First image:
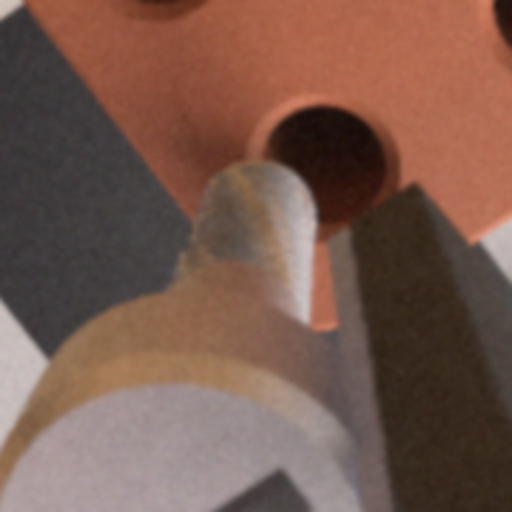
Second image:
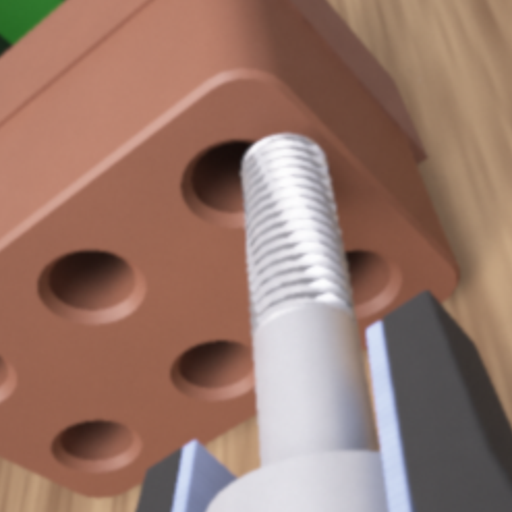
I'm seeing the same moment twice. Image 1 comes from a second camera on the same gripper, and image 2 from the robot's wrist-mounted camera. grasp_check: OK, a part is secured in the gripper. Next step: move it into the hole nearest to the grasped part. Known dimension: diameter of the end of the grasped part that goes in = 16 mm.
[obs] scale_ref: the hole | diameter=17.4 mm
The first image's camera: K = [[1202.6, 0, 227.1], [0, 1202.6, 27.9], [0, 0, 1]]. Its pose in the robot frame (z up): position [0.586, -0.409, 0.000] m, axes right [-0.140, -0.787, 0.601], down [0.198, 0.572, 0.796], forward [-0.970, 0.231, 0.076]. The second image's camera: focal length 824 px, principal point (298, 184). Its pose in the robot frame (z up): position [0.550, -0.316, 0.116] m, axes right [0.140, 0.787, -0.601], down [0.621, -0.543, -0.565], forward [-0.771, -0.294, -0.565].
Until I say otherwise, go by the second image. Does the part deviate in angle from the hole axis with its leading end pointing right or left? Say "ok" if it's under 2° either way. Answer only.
right
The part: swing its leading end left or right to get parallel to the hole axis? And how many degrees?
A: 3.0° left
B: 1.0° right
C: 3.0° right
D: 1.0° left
A
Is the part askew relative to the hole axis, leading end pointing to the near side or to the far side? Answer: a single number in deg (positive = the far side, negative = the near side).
-2.2
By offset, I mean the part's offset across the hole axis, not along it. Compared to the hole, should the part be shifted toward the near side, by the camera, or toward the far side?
Toward the far side, 4.9 mm.
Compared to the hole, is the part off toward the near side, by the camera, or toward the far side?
Toward the near side, 4.9 mm.
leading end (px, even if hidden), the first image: (257, 213)
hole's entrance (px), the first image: (322, 169)
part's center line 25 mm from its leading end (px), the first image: (243, 280)
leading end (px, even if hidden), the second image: (284, 165)
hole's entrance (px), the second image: (237, 184)
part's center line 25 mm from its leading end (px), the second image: (296, 266)
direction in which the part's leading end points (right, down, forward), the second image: [-0.09, -0.66, 0.75]
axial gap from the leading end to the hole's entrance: 2.9 mm
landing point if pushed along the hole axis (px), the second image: (282, 156)
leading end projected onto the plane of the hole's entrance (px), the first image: (260, 206)
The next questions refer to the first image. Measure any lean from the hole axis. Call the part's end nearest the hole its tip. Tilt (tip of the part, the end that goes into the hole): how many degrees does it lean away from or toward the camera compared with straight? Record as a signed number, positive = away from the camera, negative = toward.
3.0°
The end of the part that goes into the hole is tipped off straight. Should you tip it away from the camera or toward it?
toward
